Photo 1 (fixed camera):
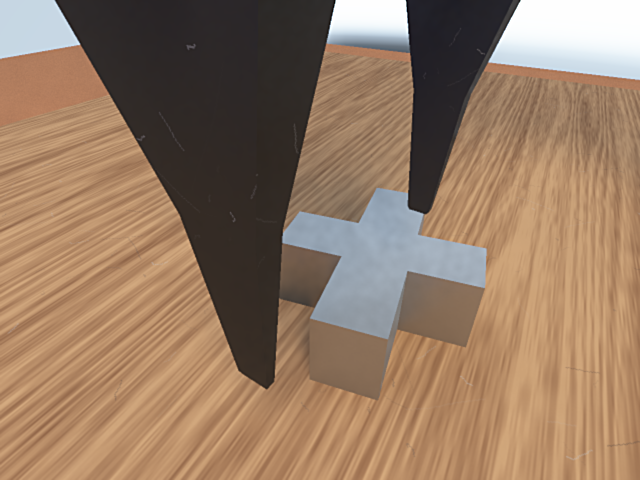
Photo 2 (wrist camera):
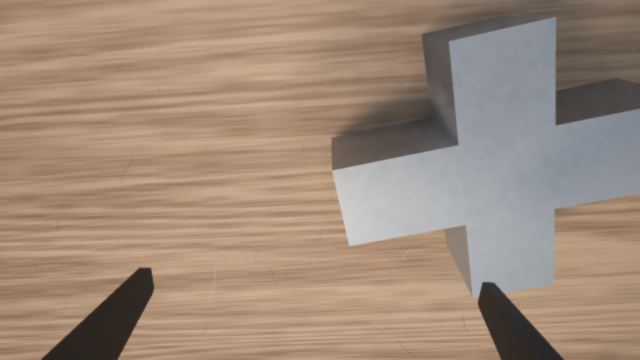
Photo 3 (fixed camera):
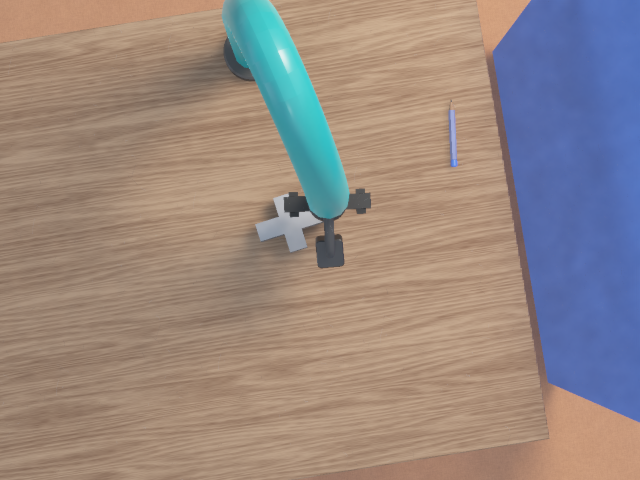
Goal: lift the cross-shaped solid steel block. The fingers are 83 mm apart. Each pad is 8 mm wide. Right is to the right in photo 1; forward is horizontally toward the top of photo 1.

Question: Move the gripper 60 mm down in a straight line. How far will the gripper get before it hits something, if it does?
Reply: About 32 mm
